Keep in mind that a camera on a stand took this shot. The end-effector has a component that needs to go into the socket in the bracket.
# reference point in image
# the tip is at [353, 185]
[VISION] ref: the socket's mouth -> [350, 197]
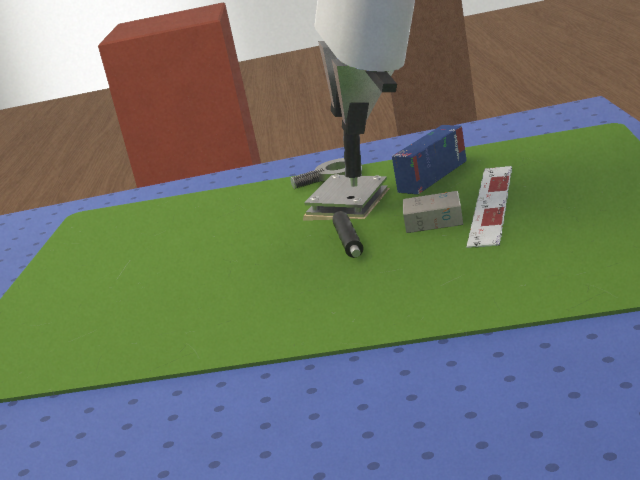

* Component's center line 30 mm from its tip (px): [351, 142]
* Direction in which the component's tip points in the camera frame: [0.06, 0.95, 0.32]
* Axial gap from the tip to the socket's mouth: 8.7 mm
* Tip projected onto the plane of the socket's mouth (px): [355, 197]
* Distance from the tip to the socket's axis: 3.2 mm
